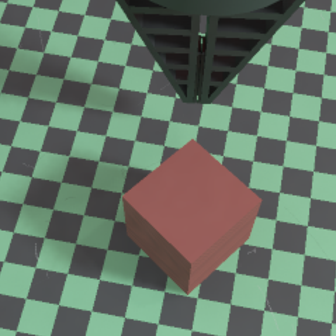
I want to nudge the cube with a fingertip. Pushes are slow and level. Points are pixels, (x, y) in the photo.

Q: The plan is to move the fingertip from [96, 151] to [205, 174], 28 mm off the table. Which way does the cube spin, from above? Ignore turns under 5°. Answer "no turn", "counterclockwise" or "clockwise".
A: clockwise

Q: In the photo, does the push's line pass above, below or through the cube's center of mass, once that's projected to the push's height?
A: Above it
